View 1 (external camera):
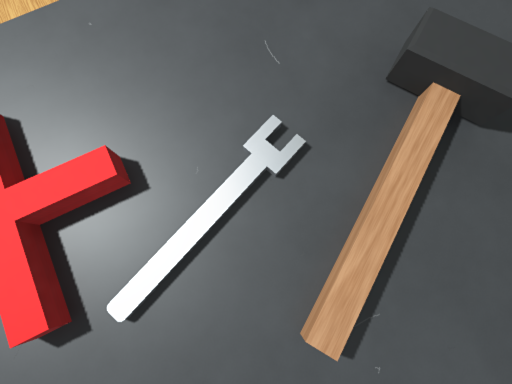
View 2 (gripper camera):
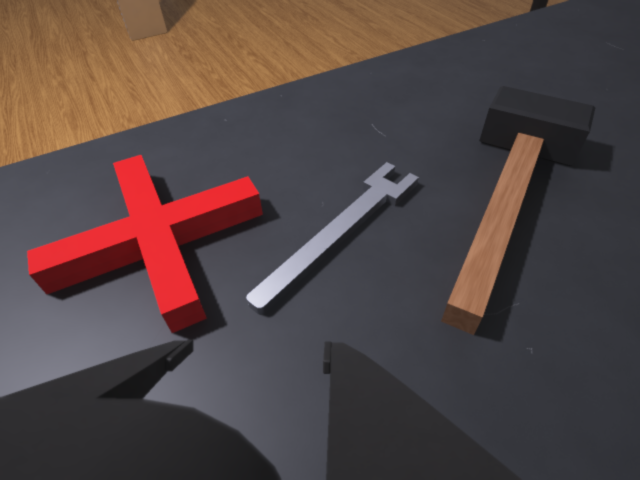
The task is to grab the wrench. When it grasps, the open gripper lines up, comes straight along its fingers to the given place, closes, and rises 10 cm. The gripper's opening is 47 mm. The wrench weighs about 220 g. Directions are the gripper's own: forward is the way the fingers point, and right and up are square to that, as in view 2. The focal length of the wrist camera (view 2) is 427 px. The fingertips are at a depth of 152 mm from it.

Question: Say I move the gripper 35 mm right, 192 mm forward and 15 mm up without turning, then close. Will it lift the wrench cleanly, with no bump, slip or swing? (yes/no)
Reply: no
